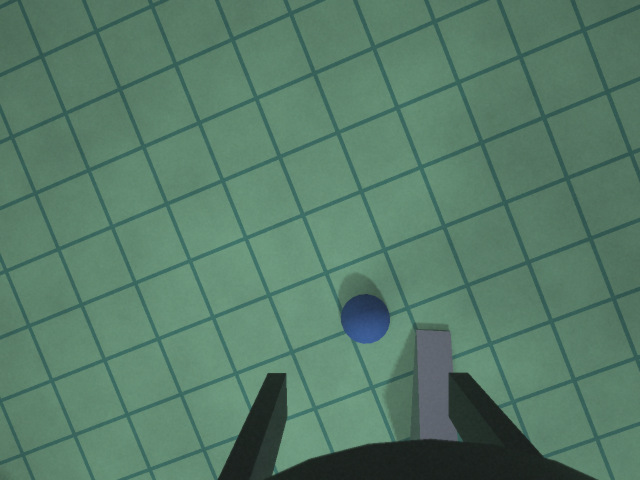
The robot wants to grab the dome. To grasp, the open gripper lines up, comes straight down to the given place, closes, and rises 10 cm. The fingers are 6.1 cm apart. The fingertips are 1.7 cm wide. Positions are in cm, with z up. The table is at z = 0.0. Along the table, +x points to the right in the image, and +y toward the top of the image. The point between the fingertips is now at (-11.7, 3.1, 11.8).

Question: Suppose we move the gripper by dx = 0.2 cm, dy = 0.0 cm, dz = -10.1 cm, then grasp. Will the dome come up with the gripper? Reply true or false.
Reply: false

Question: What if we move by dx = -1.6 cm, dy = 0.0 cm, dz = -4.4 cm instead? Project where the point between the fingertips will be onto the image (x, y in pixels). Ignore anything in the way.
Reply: (327, 351)

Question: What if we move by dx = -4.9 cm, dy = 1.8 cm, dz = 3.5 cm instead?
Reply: (206, 386)
